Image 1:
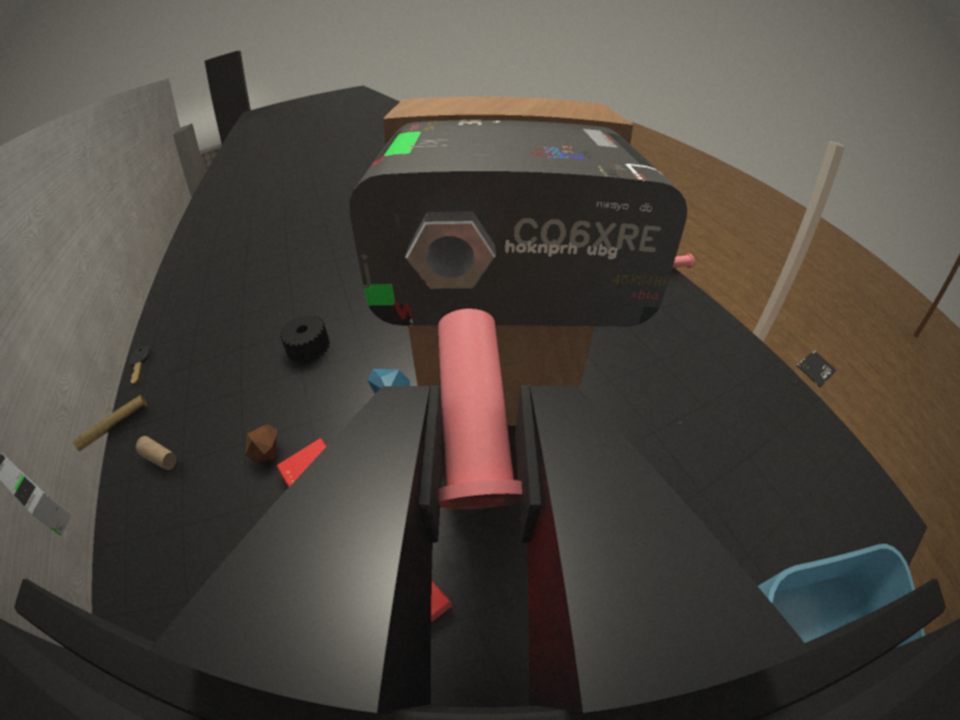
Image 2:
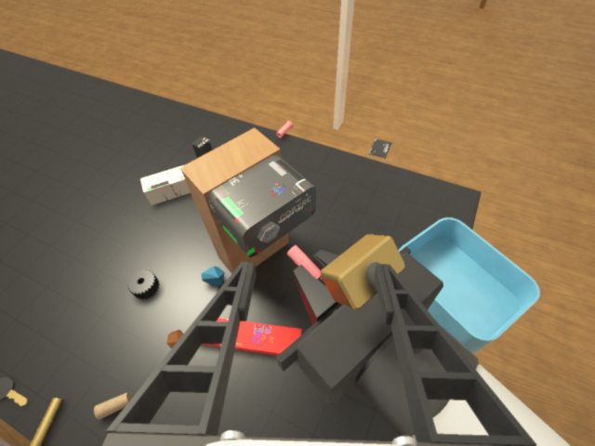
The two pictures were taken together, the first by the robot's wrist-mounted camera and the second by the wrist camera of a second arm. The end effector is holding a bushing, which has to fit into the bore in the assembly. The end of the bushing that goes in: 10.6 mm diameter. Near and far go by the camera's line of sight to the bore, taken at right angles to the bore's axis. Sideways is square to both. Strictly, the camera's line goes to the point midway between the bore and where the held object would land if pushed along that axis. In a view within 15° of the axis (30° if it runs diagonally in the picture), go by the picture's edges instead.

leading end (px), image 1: (466,325)
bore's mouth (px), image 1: (450,257)
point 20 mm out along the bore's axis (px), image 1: (444,310)
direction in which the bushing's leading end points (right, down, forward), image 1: [-0.09, -0.88, 0.47]
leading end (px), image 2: (291,249)
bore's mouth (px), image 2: (270,234)
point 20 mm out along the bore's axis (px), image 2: (285,249)
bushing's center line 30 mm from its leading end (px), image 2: (316,275)
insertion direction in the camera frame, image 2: [-0.64, -0.61, 0.46]
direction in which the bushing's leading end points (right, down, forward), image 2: [-0.69, -0.70, 0.18]
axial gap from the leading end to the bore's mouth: 23.0 mm
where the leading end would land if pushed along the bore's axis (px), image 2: (274,232)
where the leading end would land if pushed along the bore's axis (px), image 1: (469,261)
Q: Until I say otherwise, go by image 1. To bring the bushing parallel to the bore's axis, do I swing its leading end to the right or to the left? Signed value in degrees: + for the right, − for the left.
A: 7
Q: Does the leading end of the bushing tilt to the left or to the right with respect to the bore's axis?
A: left
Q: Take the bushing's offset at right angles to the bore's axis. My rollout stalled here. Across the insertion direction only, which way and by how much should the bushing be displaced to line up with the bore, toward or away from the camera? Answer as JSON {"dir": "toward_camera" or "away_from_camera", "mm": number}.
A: {"dir": "toward_camera", "mm": 0.7}
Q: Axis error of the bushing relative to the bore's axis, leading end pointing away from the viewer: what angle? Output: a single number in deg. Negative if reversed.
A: -16
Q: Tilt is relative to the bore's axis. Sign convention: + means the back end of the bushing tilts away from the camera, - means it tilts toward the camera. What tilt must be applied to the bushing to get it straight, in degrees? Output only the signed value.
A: -16
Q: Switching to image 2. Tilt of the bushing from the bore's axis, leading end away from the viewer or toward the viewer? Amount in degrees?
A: toward, 18°
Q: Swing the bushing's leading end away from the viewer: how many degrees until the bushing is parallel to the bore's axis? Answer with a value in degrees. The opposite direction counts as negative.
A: 18
